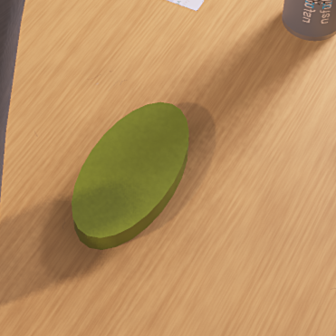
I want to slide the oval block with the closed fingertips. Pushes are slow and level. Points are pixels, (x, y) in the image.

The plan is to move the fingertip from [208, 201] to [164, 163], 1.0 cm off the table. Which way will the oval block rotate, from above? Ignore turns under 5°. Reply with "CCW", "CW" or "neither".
CCW
